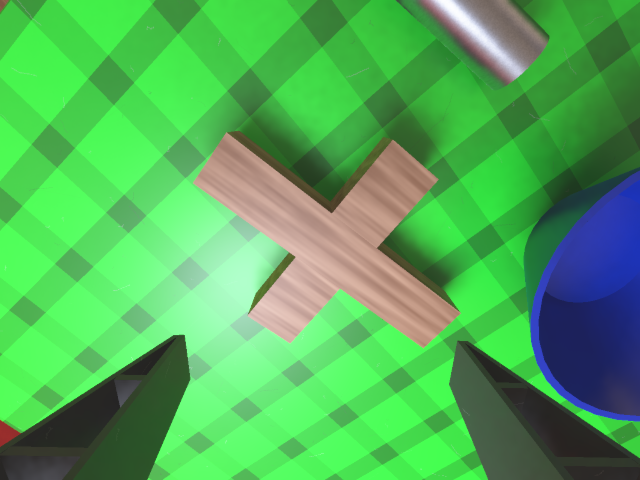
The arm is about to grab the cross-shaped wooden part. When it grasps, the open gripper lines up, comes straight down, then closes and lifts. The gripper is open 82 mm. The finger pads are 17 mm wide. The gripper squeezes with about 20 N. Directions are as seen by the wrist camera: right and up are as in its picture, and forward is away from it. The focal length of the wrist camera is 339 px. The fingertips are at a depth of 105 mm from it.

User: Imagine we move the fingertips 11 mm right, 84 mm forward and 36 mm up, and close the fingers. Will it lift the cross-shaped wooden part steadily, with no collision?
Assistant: Yes

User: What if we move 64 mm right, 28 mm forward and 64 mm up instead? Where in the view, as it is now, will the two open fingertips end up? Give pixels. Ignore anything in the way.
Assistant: (380, 168) and (589, 173)

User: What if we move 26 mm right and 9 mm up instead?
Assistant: (273, 329) and (537, 335)

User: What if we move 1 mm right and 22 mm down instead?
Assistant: (191, 430) and (456, 435)

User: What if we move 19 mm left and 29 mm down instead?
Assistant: (127, 452) and (392, 457)
